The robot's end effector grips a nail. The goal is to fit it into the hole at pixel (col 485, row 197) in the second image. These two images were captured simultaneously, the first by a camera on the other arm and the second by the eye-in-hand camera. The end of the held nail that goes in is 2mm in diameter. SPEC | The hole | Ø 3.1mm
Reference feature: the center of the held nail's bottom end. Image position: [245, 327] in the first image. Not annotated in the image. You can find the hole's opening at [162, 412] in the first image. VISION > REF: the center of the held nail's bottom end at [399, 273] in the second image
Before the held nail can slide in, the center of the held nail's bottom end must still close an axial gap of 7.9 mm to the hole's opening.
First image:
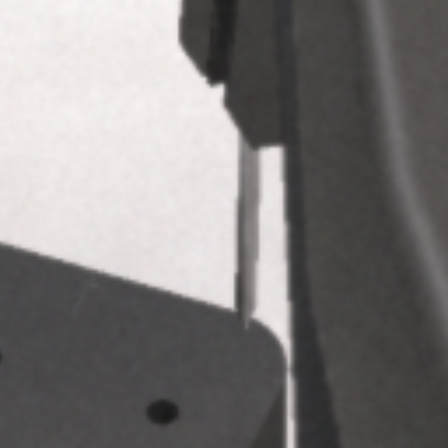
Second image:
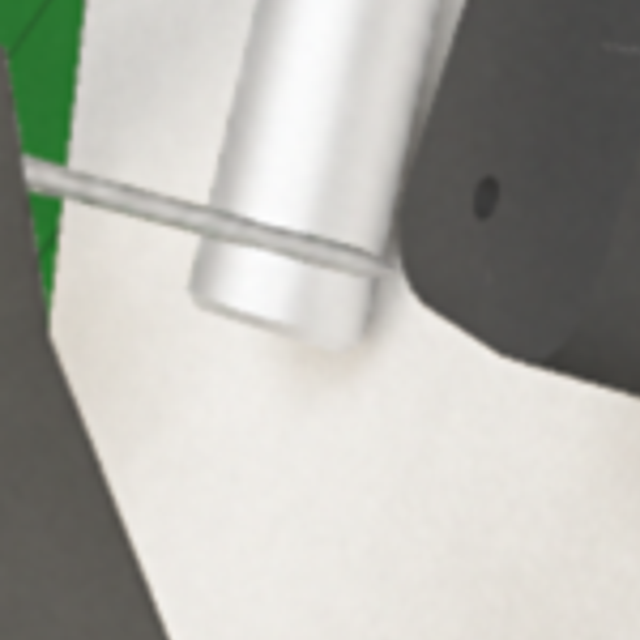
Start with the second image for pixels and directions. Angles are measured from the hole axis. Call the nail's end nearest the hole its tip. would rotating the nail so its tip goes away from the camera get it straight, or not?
yes

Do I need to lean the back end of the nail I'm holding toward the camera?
Yes.

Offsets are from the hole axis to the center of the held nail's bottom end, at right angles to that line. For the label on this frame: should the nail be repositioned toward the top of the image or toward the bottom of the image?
Top

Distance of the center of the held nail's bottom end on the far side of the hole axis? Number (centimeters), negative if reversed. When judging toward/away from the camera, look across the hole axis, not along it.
-0.50
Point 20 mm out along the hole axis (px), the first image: [159, 257]
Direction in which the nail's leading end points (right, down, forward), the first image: [0.00, 0.75, 0.66]
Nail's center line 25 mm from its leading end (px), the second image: [48, 178]
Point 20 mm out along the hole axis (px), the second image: [228, 119]
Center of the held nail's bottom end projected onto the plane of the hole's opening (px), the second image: [503, 304]
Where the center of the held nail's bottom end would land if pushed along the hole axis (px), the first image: [244, 387]
